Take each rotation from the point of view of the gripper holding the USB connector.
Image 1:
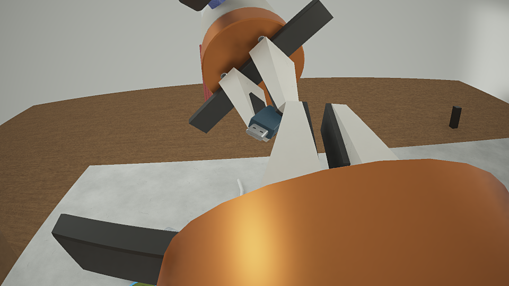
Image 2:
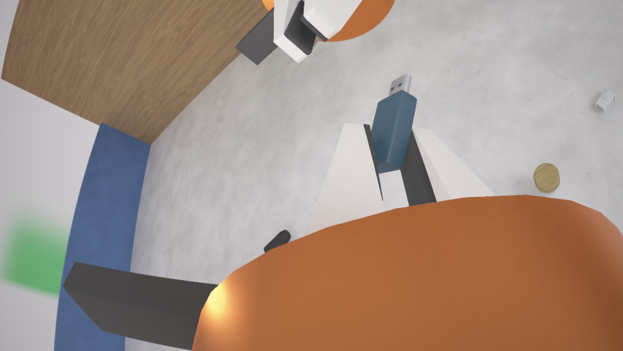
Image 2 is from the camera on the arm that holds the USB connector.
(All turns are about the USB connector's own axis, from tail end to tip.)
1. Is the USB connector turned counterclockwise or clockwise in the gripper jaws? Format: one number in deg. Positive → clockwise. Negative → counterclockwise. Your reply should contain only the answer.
24

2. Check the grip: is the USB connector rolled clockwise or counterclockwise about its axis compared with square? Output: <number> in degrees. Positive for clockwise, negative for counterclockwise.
24
